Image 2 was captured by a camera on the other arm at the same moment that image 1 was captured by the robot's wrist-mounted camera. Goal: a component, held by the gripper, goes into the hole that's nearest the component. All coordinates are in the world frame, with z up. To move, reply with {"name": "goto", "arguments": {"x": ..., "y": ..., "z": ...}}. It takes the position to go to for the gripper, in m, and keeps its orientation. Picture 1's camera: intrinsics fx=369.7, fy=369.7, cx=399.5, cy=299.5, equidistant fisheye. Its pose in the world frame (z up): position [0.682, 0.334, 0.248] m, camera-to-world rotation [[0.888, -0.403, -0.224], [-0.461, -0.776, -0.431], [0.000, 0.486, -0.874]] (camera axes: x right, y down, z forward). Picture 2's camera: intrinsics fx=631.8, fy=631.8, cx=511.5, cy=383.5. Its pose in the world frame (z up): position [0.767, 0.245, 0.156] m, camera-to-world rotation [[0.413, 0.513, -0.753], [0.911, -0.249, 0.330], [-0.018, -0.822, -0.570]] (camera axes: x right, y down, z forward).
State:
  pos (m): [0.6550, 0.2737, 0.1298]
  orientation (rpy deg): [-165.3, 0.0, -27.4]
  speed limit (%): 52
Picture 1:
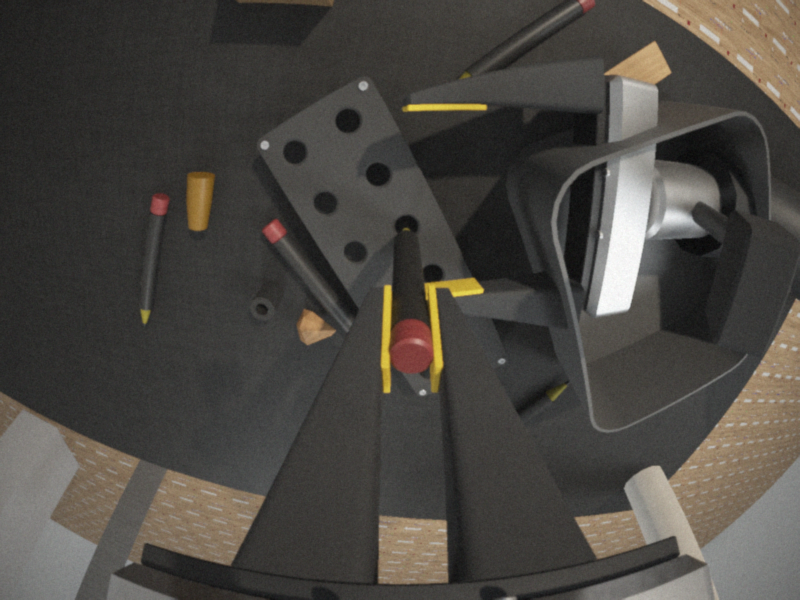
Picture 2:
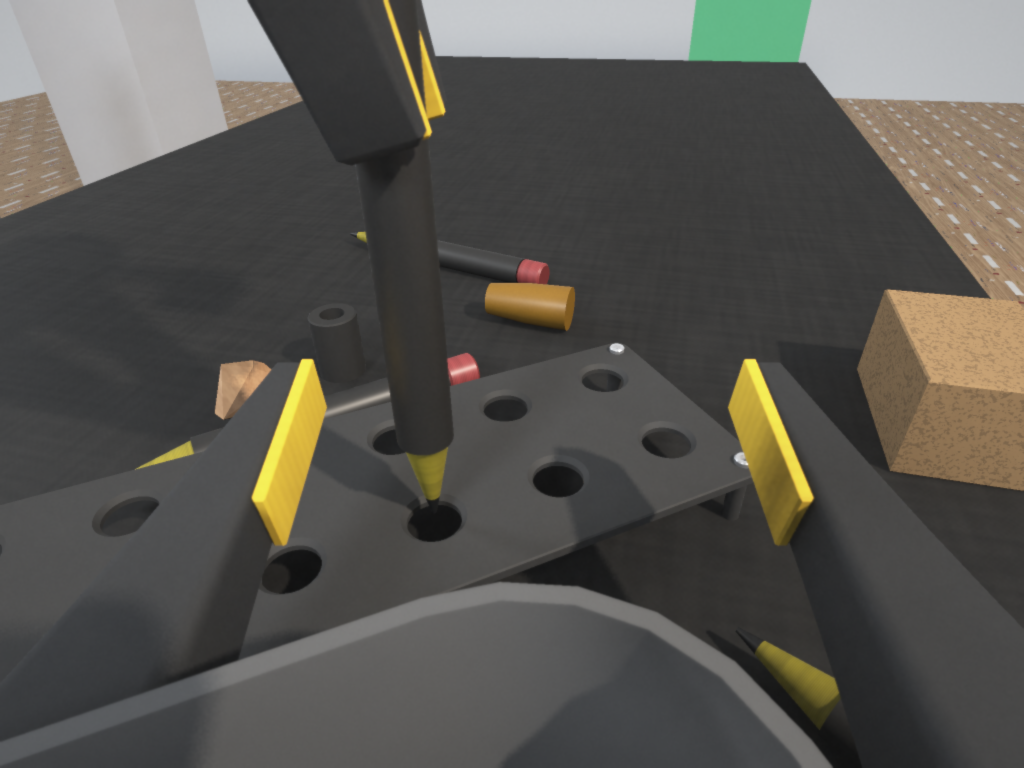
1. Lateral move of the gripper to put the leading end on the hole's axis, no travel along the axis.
{"name": "goto", "arguments": {"x": 0.6553, "y": 0.2734, "z": 0.1298}}
